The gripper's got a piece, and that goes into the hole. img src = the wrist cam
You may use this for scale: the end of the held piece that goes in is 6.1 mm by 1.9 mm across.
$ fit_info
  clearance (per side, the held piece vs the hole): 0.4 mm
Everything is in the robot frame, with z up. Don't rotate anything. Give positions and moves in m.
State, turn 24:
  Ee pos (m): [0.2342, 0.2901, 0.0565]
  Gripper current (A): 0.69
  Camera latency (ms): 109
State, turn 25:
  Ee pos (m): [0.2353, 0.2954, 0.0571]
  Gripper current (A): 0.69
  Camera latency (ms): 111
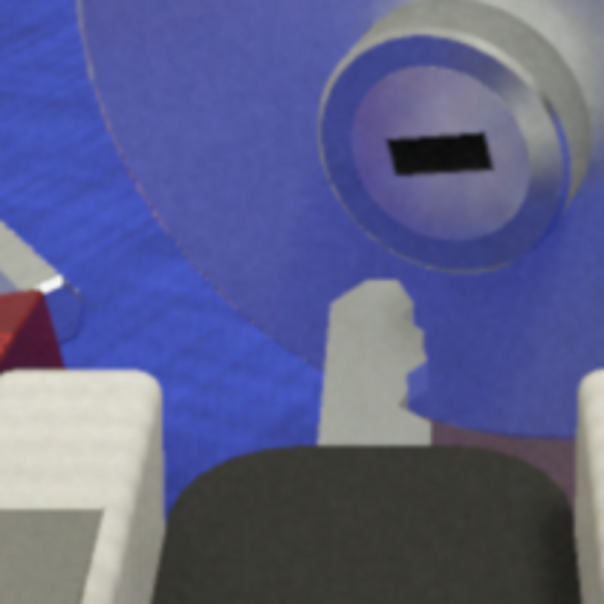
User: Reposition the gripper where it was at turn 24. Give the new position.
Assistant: [0.2342, 0.2901, 0.0565]
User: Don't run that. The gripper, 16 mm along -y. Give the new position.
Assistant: [0.2353, 0.2794, 0.0571]
